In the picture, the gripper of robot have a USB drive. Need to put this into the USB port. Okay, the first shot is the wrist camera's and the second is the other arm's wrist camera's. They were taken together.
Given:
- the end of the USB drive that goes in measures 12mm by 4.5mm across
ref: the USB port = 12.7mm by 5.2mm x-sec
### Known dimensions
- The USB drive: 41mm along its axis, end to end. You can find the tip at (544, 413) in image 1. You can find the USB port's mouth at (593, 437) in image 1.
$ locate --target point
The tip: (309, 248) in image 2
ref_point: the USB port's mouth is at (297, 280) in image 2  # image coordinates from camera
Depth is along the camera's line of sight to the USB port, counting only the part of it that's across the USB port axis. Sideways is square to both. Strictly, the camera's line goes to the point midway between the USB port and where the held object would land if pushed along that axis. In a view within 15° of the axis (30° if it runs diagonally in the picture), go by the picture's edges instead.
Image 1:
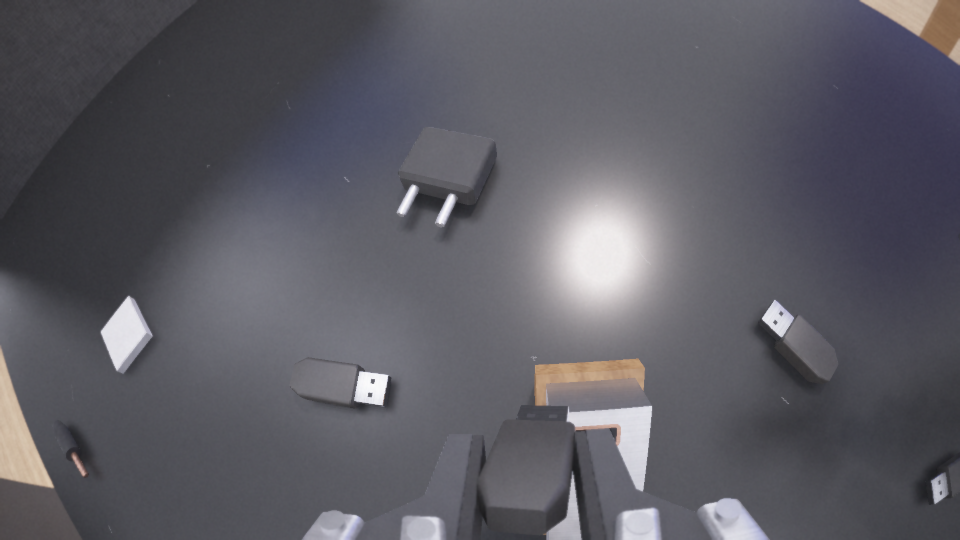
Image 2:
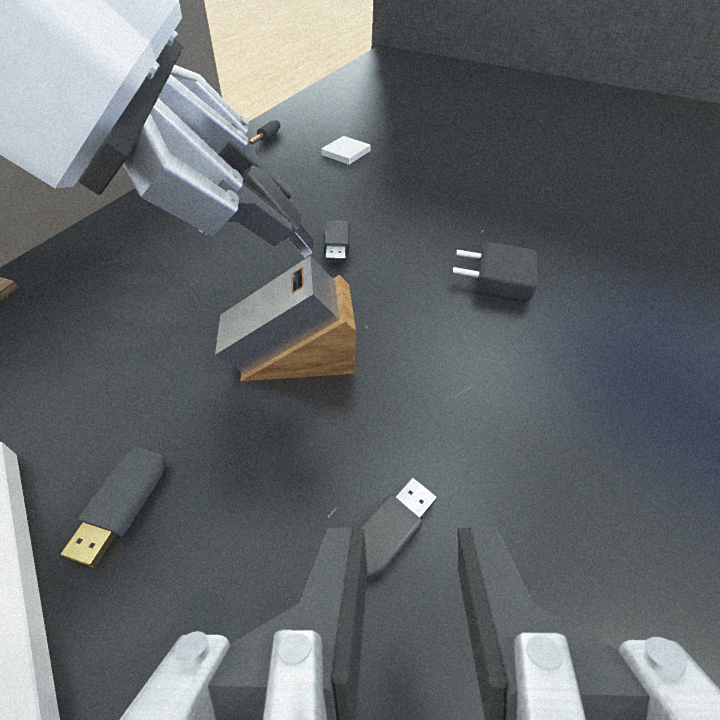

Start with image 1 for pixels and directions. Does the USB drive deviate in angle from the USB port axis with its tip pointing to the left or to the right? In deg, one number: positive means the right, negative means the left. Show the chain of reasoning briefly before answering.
Tip at (544, 413)
30 mm back along its center line: (526, 485)
If it were straight, that would be at (551, 484)
The difference has a component of 25.3 px to the left
At about 5.28 px/mm, that's 25.3 / 5.28 = 4.8 mm
Its rear end leans asin(4.8 / 30) = 9° that way, so its tip points to the right
So: 9
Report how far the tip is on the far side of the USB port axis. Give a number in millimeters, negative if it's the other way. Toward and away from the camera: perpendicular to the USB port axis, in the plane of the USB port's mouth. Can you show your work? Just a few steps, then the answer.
Image 1: tip at (544, 413), USB port at (593, 437)
Image 2: tip at (309, 248), USB port at (297, 280)
Let g be the gap along the axis, d the offset away from image 1's camera, and s the offset to the right in image 1
s ≈ -10.8 mm
In image 1 it looks -9.3 mm out along the axis: 0.53 g + 0.84 d + 0.07 s = -9.3
In image 2 it looks 5.6 mm out along the axis: 0.87 g + 0.14 d - 0.47 s = 5.6
Solving: g = 2.5 mm, d = -11.7 mm
So: -11.7
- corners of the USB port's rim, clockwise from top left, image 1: (569, 430), (617, 427), (616, 443), (569, 447)
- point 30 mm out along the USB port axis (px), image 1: (612, 509)
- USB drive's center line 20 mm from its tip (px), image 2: (280, 213)
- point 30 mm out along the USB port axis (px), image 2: (248, 233)
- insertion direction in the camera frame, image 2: [0.55, 0.50, 0.67]
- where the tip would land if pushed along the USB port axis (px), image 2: (312, 252)
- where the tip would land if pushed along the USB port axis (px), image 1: (544, 408)
